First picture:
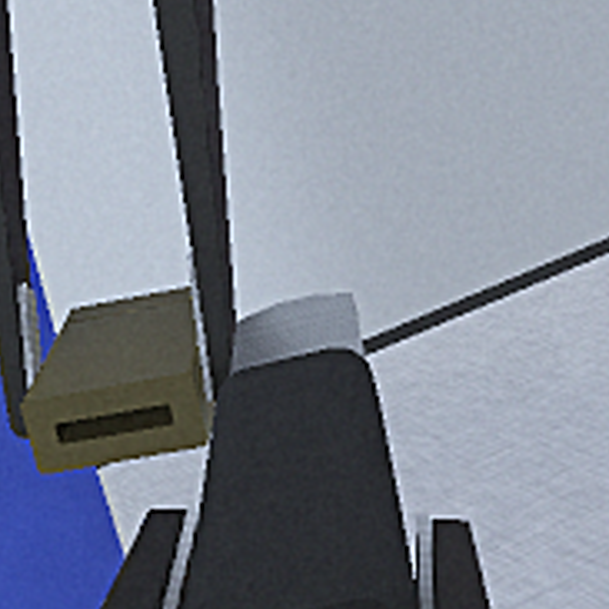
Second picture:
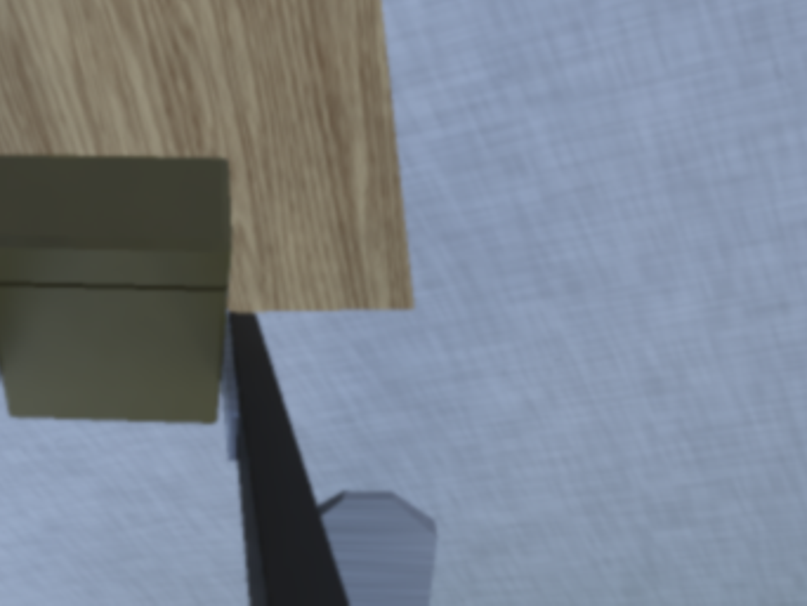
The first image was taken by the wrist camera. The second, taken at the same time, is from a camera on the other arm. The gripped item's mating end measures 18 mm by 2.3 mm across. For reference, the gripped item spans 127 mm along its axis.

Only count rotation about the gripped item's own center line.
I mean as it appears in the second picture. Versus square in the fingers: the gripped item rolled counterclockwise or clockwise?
clockwise
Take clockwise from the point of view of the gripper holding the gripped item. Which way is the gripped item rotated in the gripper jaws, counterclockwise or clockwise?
counterclockwise
